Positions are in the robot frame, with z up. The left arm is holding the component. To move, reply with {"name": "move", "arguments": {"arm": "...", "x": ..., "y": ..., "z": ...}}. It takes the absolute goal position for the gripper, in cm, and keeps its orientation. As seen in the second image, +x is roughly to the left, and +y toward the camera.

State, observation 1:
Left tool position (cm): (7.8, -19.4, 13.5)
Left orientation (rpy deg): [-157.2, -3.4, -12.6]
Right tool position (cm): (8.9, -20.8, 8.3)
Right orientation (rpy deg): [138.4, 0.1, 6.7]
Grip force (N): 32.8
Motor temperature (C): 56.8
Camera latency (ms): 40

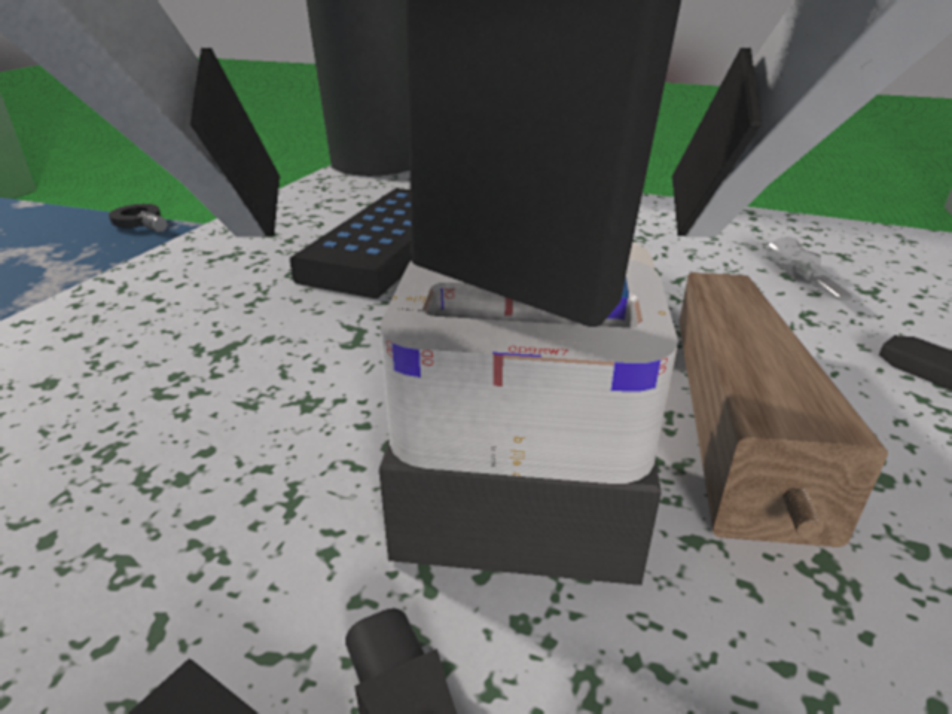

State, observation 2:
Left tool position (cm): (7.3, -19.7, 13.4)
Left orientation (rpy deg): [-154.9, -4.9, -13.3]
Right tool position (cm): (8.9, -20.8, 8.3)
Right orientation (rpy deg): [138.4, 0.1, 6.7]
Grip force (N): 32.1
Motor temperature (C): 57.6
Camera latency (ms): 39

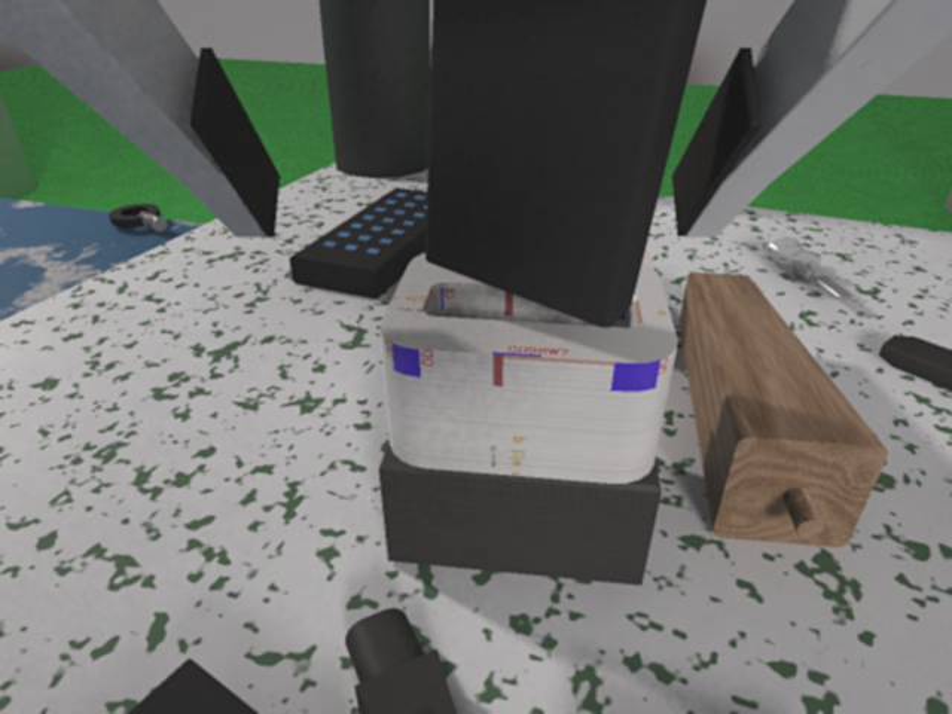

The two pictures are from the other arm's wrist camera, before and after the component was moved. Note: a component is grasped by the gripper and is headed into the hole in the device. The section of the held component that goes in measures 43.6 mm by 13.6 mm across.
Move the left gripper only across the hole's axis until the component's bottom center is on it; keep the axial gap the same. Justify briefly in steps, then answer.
Now at (7.3, -19.7, 13.4)
Move by (-0.2, -0.3, 0.0)
x: 7.3 - 0.2 = 7.1
y: -19.7 - 0.3 = -20.0
z: 13.4 + 0.0 = 13.4
So: {"name": "move", "arguments": {"arm": "left", "x": 7.1, "y": -20.0, "z": 13.4}}

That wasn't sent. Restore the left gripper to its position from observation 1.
{"name": "move", "arguments": {"arm": "left", "x": 7.8, "y": -19.4, "z": 13.5}}
